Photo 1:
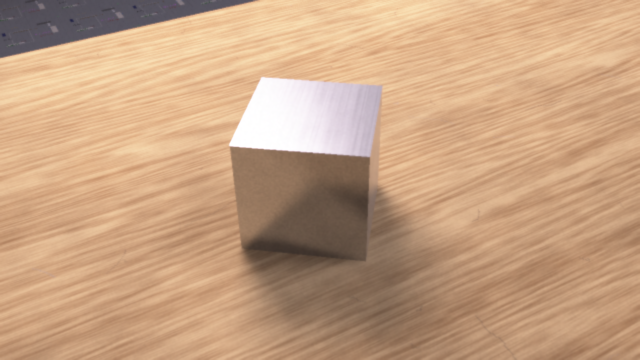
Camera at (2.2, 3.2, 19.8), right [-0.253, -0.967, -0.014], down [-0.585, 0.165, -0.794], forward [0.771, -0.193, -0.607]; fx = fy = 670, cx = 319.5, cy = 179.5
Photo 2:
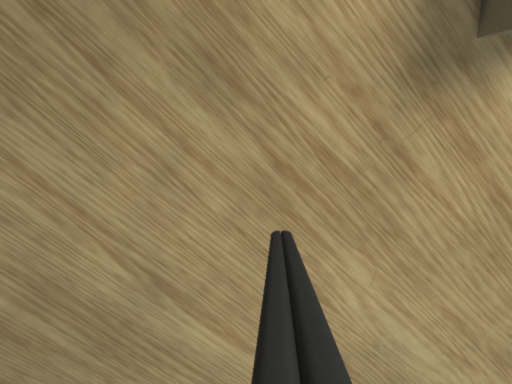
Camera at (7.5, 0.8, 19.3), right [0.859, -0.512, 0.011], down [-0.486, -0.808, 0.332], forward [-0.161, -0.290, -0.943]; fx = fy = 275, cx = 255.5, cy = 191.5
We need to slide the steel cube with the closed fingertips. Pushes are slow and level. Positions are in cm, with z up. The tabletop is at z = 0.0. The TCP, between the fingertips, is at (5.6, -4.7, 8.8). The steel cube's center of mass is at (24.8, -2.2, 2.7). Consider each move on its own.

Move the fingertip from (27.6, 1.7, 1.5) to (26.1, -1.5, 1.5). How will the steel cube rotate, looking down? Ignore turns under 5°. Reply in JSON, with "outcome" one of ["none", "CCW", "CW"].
{"outcome": "CW"}

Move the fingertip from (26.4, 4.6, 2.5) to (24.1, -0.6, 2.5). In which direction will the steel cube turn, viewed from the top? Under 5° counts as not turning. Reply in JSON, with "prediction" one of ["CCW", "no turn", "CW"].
{"prediction": "CCW"}

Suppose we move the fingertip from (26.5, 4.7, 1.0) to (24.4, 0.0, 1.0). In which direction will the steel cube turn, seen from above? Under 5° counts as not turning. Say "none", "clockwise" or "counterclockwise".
counterclockwise

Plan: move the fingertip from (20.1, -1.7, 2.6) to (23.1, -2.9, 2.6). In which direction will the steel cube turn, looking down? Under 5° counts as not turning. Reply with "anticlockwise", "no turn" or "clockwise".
anticlockwise

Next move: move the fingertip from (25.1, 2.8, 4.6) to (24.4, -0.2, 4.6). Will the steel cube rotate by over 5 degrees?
Yes

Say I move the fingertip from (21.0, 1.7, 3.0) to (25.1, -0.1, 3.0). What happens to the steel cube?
It slides, and turns clockwise by about 20° (seen from above).

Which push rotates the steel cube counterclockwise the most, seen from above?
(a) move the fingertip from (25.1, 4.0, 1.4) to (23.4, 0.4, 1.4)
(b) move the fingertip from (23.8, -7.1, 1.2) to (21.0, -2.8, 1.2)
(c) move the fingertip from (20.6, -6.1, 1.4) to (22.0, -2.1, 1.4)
(a)
